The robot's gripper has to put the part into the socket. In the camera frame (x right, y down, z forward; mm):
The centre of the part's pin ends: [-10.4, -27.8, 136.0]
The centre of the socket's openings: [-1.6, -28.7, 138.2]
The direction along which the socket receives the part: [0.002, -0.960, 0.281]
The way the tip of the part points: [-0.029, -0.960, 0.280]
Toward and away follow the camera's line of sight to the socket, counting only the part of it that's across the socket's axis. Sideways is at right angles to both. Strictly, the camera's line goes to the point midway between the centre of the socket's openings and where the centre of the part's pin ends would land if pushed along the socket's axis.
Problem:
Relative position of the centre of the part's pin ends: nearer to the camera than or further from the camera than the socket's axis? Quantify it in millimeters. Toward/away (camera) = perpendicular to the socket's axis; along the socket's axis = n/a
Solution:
Nearer, 1.4 mm
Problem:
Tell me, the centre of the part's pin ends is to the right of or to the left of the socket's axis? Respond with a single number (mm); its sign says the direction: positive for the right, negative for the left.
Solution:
-8.9
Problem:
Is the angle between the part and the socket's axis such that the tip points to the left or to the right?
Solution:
Left
